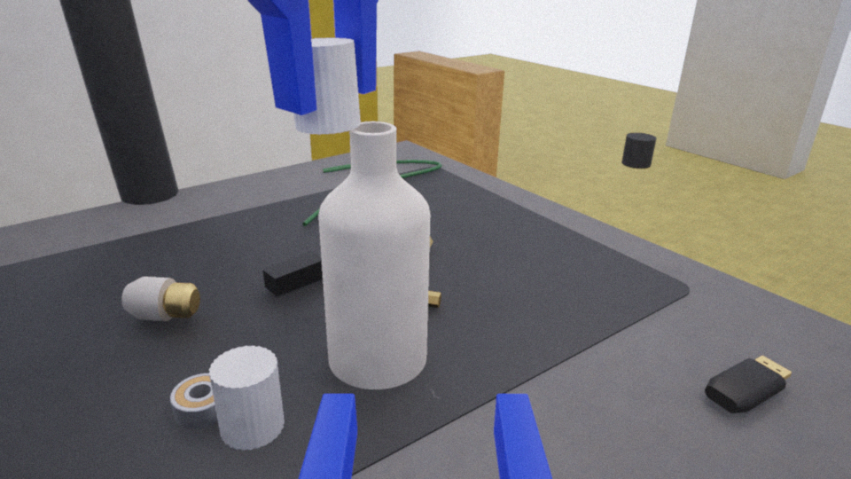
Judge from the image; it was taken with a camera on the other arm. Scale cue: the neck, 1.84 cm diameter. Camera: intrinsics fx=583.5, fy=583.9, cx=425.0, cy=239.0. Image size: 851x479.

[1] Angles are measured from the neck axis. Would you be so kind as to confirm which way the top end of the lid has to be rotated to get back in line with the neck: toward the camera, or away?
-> Toward

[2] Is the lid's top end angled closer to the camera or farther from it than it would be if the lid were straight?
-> It's angled farther from the camera.

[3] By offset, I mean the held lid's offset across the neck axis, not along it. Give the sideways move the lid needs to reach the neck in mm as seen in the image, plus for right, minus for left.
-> +18 mm

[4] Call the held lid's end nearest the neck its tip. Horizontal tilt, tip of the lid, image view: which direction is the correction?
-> Left

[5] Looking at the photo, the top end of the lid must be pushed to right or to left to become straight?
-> right
